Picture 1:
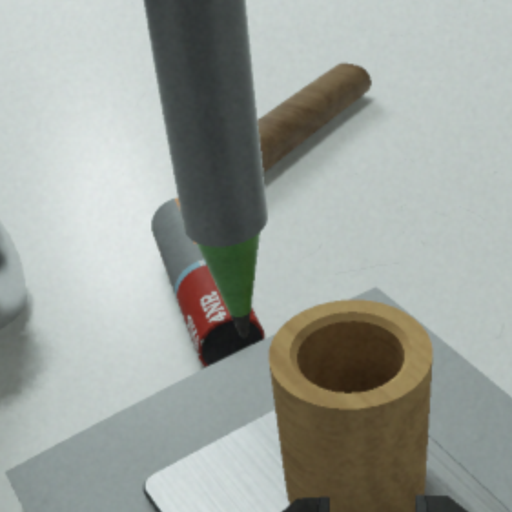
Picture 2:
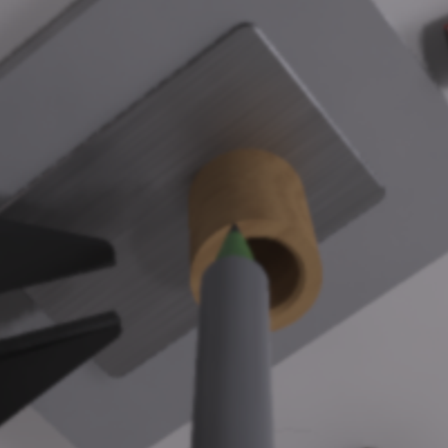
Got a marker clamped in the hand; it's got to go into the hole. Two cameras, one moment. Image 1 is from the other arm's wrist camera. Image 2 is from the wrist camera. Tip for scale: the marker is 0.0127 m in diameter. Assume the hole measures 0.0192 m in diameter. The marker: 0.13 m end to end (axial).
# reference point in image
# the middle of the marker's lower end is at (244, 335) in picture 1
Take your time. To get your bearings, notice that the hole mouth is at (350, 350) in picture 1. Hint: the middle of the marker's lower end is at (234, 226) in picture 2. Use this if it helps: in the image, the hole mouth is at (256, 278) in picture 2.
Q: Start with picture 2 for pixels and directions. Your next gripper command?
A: Swing the marker's back end 3° to the right, pivoting on its leading end. Move the marker 3.3 mm to the right and 17.9 mm away from the viewer. Then guide it straight in.
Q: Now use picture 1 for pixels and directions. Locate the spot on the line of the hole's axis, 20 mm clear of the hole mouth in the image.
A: (347, 258)
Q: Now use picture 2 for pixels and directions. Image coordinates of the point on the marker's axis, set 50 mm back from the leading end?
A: (233, 366)
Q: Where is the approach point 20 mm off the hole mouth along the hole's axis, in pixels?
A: (263, 328)
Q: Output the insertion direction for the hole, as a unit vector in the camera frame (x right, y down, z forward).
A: [-0.03, -0.47, 0.88]
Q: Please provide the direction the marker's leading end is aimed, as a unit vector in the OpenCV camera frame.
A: [0.03, -0.46, 0.89]
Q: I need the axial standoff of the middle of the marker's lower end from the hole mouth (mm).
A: 8.3 mm
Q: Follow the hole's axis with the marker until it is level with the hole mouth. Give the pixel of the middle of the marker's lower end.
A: (232, 207)
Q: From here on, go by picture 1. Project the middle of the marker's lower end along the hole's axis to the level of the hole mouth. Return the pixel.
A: (249, 371)
